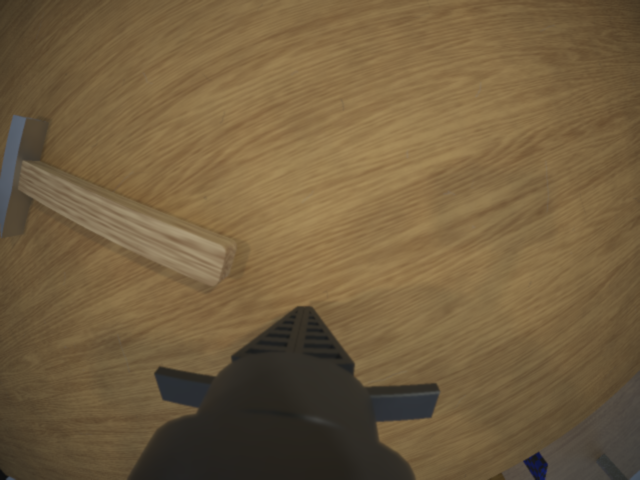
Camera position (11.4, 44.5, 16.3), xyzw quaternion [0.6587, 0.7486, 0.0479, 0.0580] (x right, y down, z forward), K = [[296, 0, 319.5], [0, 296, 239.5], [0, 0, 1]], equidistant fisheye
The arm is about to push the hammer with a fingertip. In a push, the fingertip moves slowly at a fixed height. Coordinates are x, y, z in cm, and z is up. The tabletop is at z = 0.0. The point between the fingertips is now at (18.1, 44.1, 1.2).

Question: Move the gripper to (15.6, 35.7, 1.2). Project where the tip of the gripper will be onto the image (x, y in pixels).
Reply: (166, 253)

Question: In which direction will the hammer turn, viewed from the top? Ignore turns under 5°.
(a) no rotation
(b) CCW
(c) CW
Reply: a
